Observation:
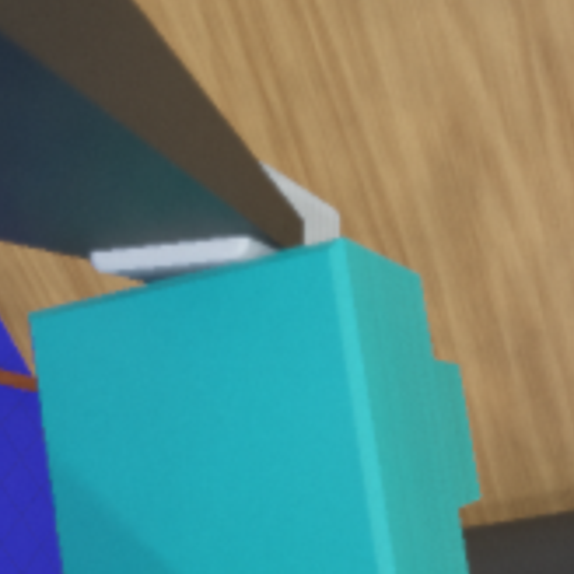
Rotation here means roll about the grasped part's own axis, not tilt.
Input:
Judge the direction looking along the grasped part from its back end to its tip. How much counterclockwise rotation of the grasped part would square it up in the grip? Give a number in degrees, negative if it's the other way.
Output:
-7

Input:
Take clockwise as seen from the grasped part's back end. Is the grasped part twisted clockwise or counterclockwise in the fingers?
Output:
Counterclockwise
